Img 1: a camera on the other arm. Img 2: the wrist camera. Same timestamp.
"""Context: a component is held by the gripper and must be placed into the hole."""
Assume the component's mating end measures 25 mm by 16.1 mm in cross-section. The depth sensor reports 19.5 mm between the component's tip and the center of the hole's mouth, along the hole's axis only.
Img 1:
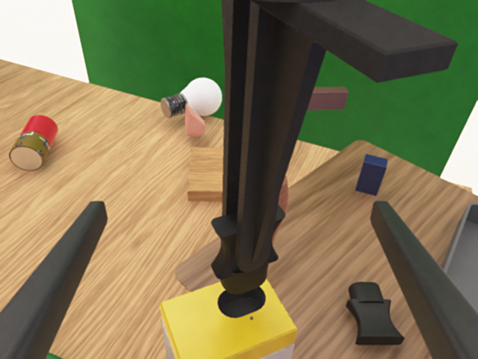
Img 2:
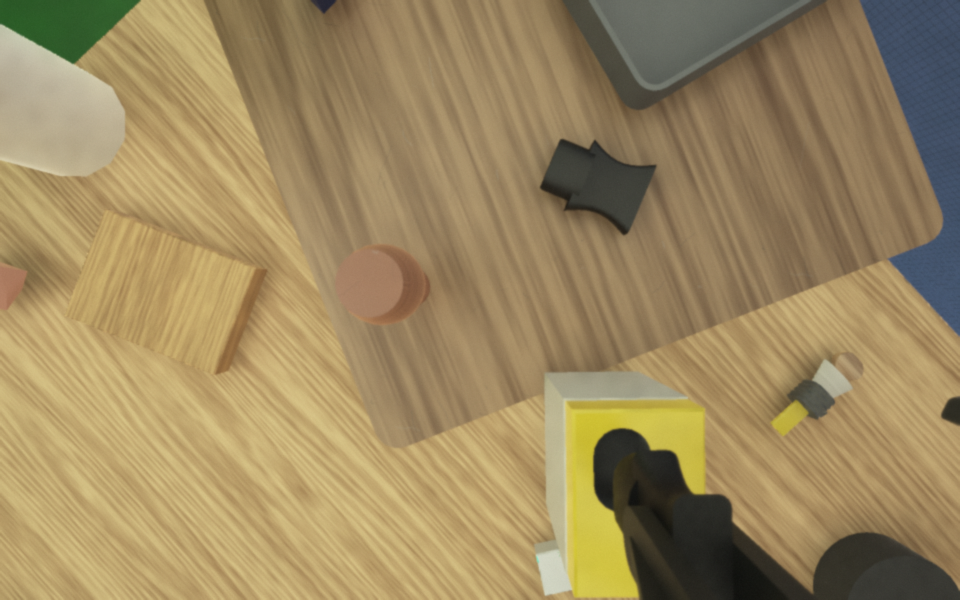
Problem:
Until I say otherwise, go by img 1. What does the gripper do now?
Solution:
It's lined up and straight, so slide it straight in.
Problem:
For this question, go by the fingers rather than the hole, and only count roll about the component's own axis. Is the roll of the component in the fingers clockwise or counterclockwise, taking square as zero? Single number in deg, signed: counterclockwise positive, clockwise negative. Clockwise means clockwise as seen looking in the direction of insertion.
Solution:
0.0
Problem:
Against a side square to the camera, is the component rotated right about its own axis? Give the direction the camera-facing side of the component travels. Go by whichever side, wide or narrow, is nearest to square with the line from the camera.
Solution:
Yes
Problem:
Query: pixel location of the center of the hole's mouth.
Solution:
[241, 299]
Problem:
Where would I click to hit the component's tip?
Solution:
[243, 278]
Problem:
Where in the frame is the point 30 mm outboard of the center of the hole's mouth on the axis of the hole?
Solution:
[244, 265]
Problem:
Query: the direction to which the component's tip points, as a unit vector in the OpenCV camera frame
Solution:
[-0.05, 0.77, 0.64]
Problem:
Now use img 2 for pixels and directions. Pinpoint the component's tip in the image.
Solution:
[640, 493]
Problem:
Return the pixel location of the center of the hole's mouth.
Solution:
[622, 470]
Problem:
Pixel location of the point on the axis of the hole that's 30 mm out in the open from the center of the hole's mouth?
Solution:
[651, 507]
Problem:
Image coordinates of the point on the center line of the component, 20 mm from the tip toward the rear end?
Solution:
[663, 523]
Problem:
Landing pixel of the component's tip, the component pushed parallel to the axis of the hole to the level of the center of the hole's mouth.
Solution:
[622, 470]
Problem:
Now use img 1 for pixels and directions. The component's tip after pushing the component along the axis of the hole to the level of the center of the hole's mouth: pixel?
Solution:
[241, 299]
